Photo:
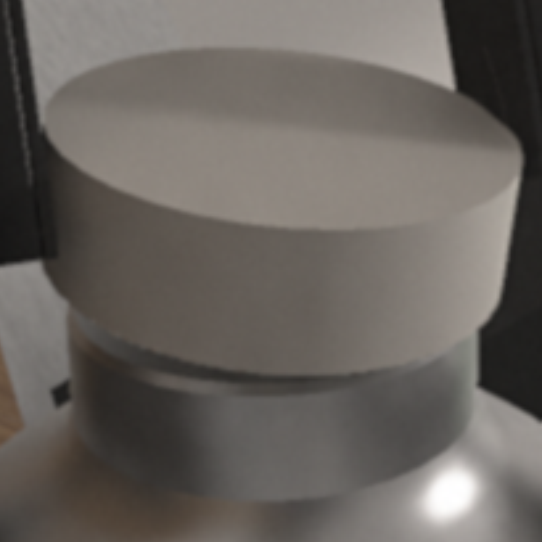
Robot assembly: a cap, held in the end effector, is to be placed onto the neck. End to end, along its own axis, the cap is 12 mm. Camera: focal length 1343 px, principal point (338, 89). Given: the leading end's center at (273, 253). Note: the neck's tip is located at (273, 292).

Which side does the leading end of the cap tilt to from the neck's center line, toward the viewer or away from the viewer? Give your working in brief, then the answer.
Leading end at (273, 253)
10 mm back along its center line: (283, 144)
If it were straight, that would be at (270, 140)
The difference has a component of 3.2 px toward the viewer
At about 3.53 px/mm, that's 3.2 / 3.53 = 0.9 mm
Its tail end leans asin(0.9 / 10) = 5° that way, so its leading end points away from the viewer
=> Away
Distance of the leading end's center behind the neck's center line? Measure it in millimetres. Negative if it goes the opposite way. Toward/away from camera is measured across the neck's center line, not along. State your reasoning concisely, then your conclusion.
Leading end at (273, 253), neck at (273, 292)
Gap along the axis ≈ 3.5 mm
Pushed straight on, it lands at (273, 291)
Its miss has a component of 0.9 px away from the viewer
Scale that way ≈ 4.66 px/mm
Offset = 0.9 / 4.66 = 0.2 mm
=> 0.2
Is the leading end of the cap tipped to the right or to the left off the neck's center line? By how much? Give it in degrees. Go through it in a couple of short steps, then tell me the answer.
Leading end at (273, 253)
10 mm back along its center line: (283, 144)
If it were straight, that would be at (270, 140)
The difference has a component of 13.0 px to the right
At about 12.05 px/mm, that's 13.0 / 12.05 = 1.1 mm
Its tail end leans asin(1.1 / 10) = 6° that way, so its leading end points to the left
=> Left, 6°
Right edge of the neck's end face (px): (467, 286)
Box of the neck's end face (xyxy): [74, 223, 469, 383]
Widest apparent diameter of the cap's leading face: 462 px
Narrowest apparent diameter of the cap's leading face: 212 px
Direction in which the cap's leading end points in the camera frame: [-0.11, 0.94, 0.34]
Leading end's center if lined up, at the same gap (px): (272, 253)
